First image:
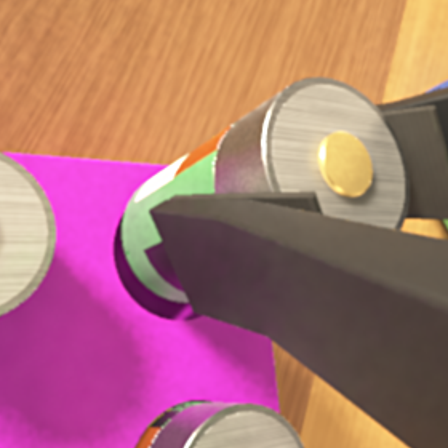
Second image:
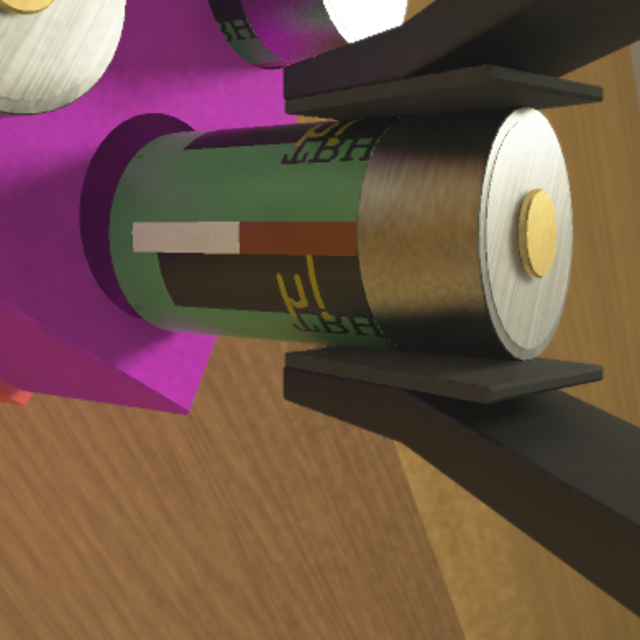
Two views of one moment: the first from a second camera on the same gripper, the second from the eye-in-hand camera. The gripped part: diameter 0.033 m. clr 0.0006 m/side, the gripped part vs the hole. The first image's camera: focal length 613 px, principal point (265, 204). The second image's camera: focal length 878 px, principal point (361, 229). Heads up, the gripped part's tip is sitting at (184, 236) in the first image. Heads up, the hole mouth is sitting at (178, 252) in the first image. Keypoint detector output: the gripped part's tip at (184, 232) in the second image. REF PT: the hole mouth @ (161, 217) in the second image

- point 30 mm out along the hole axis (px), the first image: (240, 226)
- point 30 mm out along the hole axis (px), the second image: (311, 215)
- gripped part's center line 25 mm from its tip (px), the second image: (306, 232)
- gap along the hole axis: 2.3 mm
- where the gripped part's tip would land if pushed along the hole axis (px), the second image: (173, 232)
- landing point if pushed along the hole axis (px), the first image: (180, 238)

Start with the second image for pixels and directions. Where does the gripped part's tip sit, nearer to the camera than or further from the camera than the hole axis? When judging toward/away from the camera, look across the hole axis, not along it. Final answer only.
further

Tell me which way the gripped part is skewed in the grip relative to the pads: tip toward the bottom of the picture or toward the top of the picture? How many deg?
0.1° up

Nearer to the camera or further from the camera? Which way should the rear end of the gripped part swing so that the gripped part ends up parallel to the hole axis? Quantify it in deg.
0.4° further

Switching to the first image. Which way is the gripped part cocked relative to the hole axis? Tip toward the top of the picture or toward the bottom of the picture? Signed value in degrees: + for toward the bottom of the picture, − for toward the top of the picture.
-0.4

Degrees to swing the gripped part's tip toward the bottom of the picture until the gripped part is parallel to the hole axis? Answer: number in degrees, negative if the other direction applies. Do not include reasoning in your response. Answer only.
0.4
